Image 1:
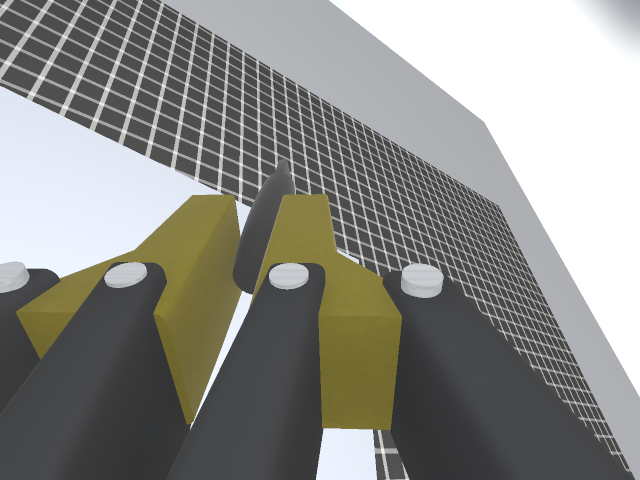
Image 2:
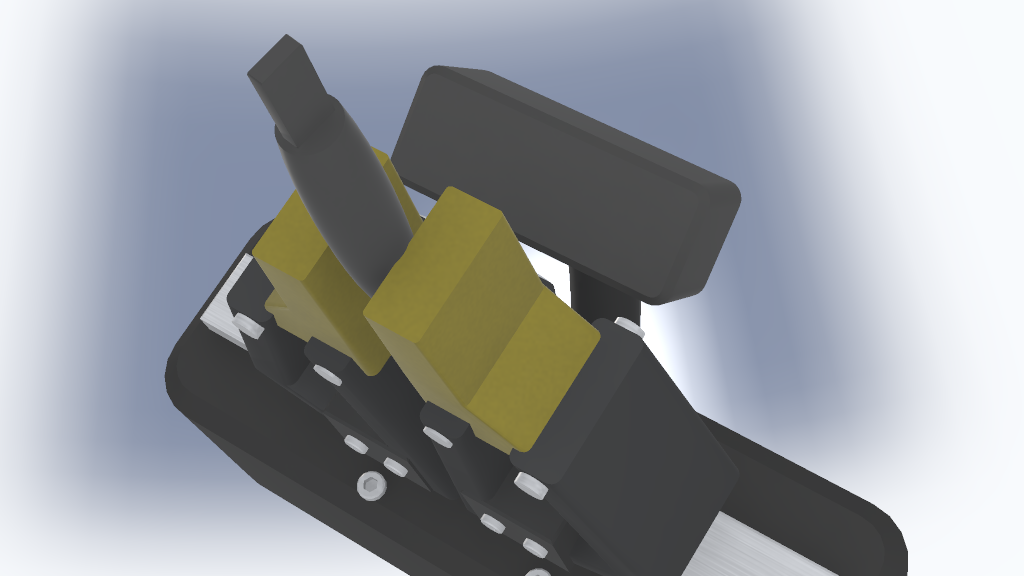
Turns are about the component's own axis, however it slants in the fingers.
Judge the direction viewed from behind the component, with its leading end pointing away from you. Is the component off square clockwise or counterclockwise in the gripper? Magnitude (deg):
9° counterclockwise
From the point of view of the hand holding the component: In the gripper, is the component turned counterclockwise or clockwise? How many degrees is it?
9° counterclockwise
